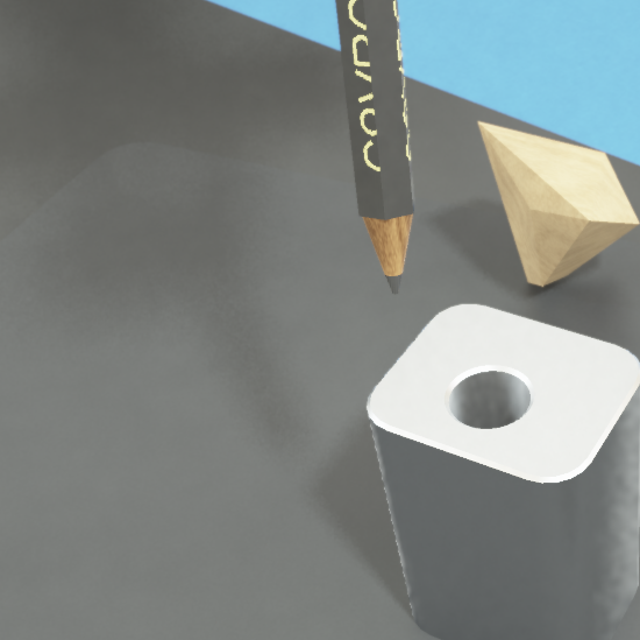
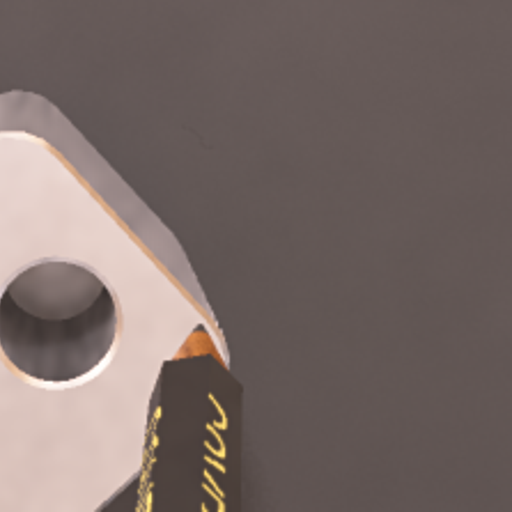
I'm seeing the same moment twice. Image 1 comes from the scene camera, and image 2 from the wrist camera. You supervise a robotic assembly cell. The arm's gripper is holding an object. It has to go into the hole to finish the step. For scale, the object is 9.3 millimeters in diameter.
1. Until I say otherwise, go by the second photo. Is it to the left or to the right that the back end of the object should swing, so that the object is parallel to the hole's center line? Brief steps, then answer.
Leading end at (200, 327)
30 mm back along its center line: (189, 491)
If it were straight, that would be at (231, 402)
The difference has a component of 40.8 px to the left
At about 11.4 px/mm, that's 40.8 / 11.4 = 3.6 mm
Its back end leans asin(3.6 / 30) = 7° that way, so its leading end points to the right
So: Right
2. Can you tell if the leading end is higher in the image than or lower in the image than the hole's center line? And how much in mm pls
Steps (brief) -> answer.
Leading end at (200, 327), hole at (56, 322)
Gap along the axis ≈ 34.8 mm
Pushed straight in, it lands at (175, 267)
Its miss has a component of 54.1 px toward the top of the picture
Scale that way ≈ 8.0 px/mm
Offset = 54.1 / 8.0 = 6.8 mm
So: Higher, 6.8 mm
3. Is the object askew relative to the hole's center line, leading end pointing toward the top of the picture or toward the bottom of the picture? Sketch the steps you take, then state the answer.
Leading end at (200, 327)
30 mm back along its center line: (189, 491)
If it were straight, that would be at (231, 402)
The difference has a component of 93.2 px toward the bottom of the picture
At about 11.39 px/mm, that's 93.2 / 11.39 = 8.2 mm
Its back end leans asin(8.2 / 30) = 16° that way, so its leading end points toward the top of the picture
So: Up
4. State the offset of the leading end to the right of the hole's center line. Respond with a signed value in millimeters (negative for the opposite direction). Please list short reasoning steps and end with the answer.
Leading end at (200, 327), hole at (56, 322)
Gap along the axis ≈ 34.8 mm
Pushed straight in, it lands at (175, 267)
Its miss has a component of 119.0 px to the right
Scale that way ≈ 8.02 px/mm
Offset = 119.0 / 8.02 = 14.8 mm
So: 14.8
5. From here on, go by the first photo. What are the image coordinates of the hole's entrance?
(489, 396)
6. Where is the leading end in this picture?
(395, 293)
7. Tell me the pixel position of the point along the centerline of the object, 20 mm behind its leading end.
(383, 166)
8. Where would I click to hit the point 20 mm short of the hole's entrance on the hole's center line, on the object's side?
(480, 313)
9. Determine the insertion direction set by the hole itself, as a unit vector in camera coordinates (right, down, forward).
[0.04, 0.70, 0.71]
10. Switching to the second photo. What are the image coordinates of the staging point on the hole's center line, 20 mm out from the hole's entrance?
(57, 360)
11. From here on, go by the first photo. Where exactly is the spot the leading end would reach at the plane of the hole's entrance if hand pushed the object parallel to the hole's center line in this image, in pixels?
(422, 444)
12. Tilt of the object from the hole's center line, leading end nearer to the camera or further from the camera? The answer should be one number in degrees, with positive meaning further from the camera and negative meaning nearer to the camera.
-17
